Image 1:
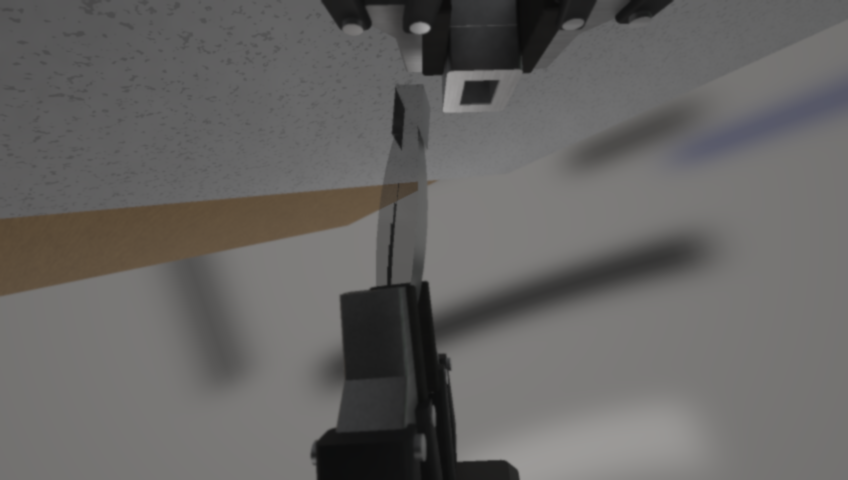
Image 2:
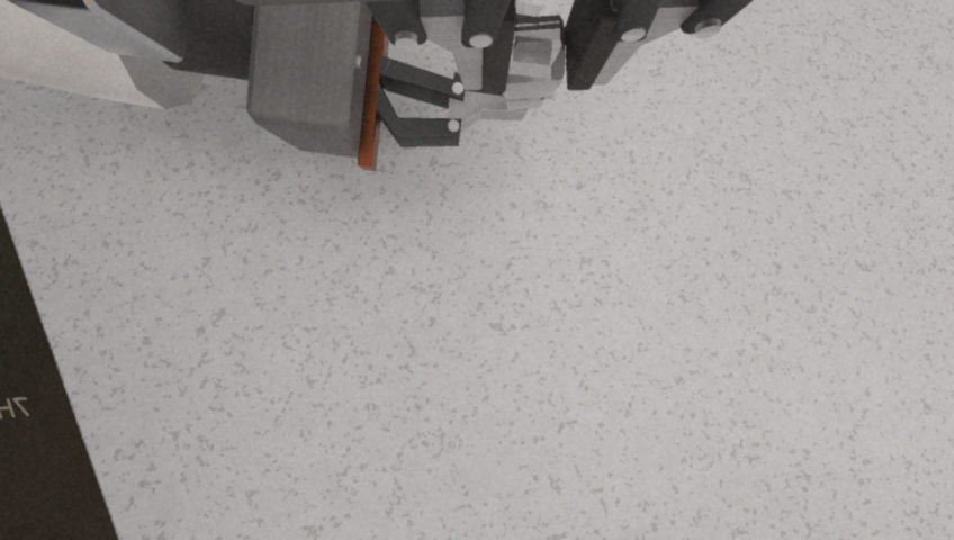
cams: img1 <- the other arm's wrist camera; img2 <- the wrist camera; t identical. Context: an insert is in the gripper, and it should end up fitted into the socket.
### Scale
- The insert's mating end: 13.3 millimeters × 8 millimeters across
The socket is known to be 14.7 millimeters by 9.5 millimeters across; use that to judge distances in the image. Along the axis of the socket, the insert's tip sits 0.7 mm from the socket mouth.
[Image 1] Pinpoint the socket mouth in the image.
x=478, y=93
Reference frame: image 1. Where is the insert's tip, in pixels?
x=413, y=95
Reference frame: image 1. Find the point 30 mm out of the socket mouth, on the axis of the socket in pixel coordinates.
x=483, y=192
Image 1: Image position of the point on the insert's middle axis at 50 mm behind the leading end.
x=401, y=265
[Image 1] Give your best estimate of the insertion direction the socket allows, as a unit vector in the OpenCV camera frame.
[-0.03, -0.99, 0.10]
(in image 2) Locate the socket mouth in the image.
x=532, y=50
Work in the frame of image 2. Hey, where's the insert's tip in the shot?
x=523, y=98
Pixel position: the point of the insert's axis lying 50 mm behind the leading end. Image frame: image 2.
x=532, y=56
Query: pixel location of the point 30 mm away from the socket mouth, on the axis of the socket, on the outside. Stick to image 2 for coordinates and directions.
x=541, y=9
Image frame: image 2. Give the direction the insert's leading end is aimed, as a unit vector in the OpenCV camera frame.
[0.06, -0.16, 0.99]
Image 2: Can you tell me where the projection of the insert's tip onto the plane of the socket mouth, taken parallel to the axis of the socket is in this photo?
x=523, y=99
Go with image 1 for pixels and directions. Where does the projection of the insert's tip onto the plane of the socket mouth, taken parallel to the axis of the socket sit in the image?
x=413, y=93
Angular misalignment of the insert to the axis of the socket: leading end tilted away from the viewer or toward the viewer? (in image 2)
away
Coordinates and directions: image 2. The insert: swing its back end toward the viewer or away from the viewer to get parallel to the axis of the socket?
away
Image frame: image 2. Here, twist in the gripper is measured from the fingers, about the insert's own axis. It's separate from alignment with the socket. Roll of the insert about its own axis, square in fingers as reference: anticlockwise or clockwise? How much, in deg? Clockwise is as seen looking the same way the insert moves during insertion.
0°
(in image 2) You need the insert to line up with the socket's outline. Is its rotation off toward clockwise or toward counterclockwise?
It's off toward counterclockwise.
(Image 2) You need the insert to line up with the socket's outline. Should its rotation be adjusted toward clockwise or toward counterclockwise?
It should be adjusted toward clockwise.
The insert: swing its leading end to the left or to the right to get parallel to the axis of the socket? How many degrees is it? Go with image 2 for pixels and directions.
0°
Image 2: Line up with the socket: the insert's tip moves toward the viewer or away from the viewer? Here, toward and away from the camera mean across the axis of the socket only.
away
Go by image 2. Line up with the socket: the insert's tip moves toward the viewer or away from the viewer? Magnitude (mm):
away, 19 mm
